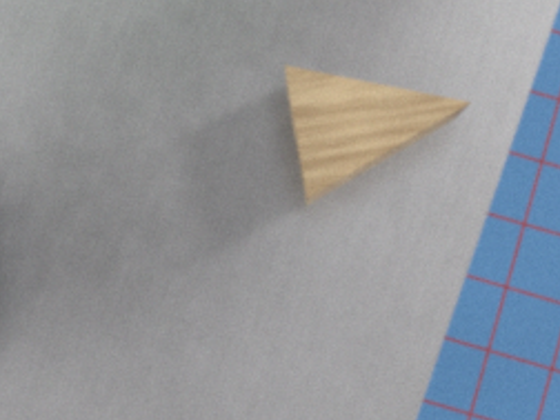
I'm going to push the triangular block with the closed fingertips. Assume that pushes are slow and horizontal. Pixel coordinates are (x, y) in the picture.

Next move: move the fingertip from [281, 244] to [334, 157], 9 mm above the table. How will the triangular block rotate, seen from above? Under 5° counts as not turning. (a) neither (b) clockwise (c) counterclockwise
a
